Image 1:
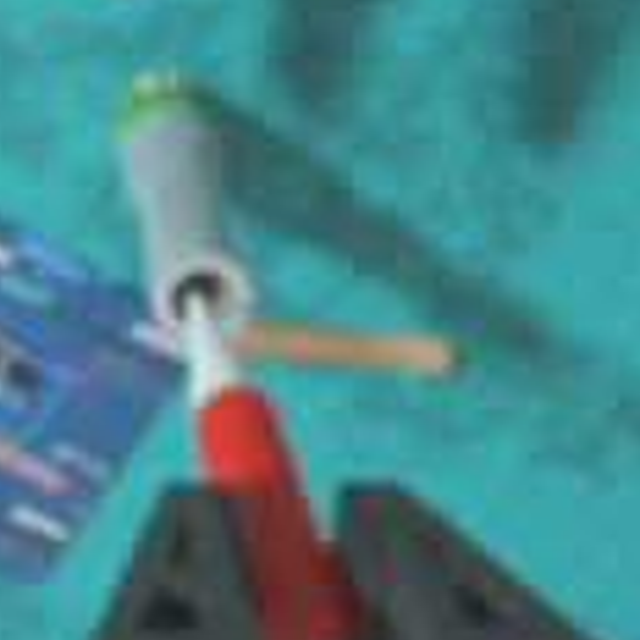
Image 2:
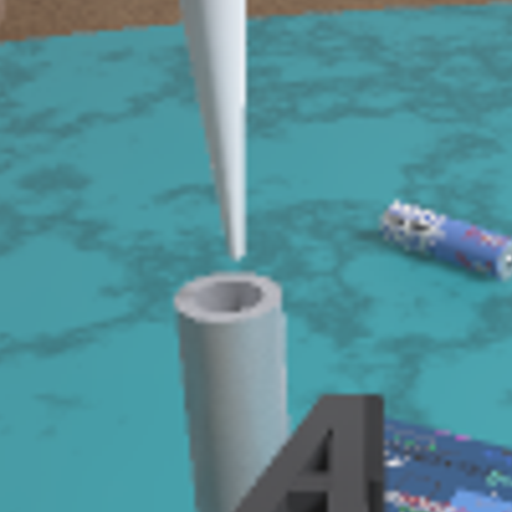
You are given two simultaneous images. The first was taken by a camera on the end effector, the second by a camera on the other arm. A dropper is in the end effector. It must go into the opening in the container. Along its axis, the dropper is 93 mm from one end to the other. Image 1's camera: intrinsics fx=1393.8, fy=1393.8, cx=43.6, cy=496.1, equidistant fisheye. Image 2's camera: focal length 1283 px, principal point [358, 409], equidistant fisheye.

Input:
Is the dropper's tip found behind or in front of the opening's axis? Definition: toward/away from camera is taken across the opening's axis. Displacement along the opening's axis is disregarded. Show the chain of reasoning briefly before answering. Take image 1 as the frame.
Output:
Image 1: leading end at [196, 302], opening at [202, 300]
Image 2: leading end at [235, 255], opening at [228, 296]
Let g be the gap along the axis, d the offset away from image 1's camera, and s the offset to the right in image 1
s ≈ -0.9 mm
In image 1 it looks 0.1 mm out along the axis: 0.4 g + 0.92 d = 0.1
In image 2 it looks 5.6 mm out along the axis: 0.89 g + 0.45 d - 0.07 s = 5.6
Solving: g = 7.9 mm, d = -3.3 mm
So: In front

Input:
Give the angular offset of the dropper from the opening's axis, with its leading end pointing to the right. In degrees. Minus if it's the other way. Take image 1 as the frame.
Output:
-2

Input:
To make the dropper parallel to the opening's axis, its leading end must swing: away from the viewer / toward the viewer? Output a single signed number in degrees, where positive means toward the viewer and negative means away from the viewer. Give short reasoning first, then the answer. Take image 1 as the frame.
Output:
If it were straight, the dropper would be seen about 24° from end-on
It's seen about 19° from end-on
Its tail end leans 24 - 19 = 5° toward the viewer, so its leading end points away from the viewer
So: 5

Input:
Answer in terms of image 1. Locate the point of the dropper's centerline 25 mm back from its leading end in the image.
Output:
[215, 361]

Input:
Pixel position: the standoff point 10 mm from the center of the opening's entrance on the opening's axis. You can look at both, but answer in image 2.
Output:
[223, 233]

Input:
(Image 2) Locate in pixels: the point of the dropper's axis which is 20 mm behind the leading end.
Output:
[223, 124]

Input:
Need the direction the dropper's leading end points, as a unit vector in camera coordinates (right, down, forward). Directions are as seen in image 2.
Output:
[0.03, 0.80, 0.61]

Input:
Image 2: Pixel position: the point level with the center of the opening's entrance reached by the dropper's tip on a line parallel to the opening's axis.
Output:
[238, 305]

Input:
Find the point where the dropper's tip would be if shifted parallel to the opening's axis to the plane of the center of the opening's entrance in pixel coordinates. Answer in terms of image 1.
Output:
[192, 281]
